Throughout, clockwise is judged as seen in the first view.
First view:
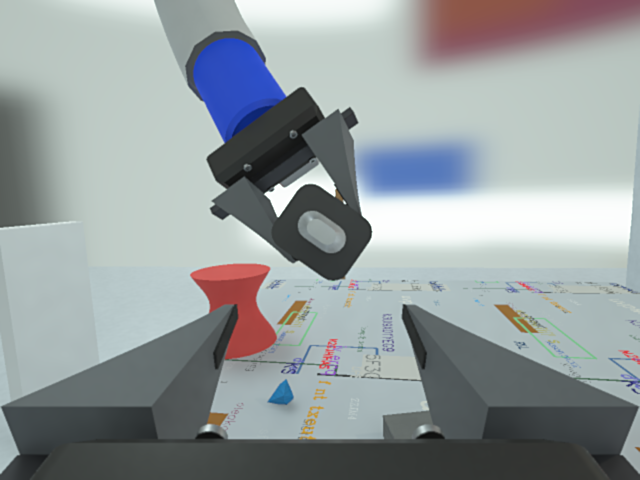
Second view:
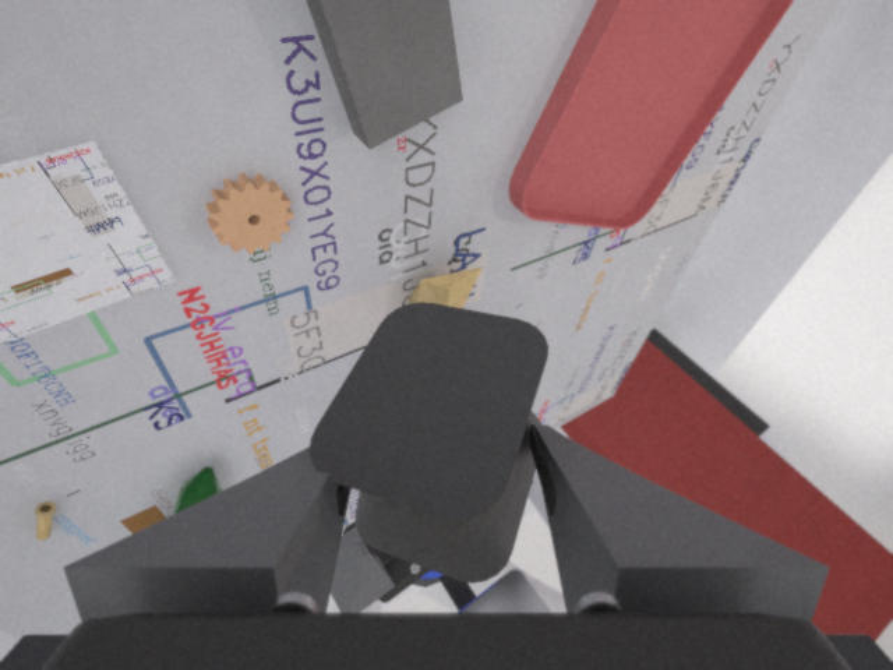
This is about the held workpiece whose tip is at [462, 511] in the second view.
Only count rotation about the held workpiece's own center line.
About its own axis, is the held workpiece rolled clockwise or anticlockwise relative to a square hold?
Anticlockwise
